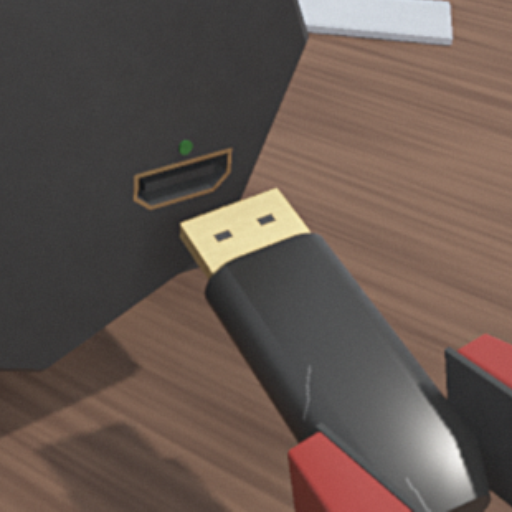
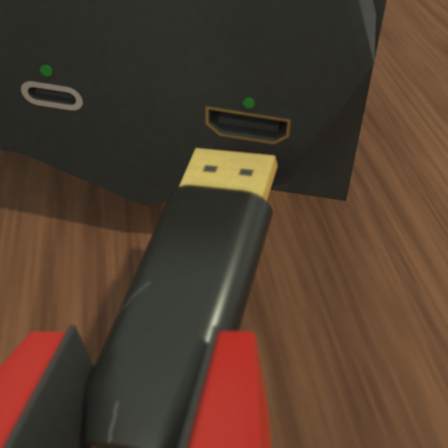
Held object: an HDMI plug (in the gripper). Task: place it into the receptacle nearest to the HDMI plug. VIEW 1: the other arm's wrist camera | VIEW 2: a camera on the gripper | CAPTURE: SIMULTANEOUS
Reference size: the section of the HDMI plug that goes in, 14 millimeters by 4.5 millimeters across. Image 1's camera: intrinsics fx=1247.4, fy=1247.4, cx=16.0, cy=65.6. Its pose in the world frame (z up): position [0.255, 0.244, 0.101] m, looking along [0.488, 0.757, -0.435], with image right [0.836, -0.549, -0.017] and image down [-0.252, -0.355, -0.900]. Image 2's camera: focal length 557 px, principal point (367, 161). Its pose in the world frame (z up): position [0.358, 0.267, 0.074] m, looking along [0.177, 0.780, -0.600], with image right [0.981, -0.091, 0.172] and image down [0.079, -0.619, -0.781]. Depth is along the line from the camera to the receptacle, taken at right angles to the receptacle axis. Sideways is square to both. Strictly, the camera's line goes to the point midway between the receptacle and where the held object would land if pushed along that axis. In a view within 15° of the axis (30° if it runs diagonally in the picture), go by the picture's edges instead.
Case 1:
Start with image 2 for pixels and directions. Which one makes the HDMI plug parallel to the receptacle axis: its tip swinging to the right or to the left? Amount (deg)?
left, 0.6°
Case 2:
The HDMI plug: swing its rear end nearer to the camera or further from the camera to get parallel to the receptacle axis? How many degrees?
nearer, 15.3°
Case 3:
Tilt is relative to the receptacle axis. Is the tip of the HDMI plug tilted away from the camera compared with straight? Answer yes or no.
no
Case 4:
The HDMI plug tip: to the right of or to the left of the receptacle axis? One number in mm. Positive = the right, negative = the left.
+0.3
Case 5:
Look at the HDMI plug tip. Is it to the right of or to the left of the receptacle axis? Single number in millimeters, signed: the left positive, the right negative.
-0.3
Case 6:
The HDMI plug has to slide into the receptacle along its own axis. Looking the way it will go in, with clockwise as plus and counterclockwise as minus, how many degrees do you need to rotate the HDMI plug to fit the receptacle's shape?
+9.9°
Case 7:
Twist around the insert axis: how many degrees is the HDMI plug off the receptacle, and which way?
9.9°, counterclockwise
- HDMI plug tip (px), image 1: (227, 215)
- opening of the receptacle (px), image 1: (183, 180)
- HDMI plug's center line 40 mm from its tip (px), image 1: (408, 473)
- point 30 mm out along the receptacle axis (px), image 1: (324, 297)
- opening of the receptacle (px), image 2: (247, 126)
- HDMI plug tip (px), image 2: (238, 159)
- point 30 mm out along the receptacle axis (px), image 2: (207, 241)
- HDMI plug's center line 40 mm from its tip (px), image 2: (151, 397)
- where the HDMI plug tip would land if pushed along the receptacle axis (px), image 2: (249, 127)
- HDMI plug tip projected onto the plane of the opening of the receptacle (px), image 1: (184, 180)
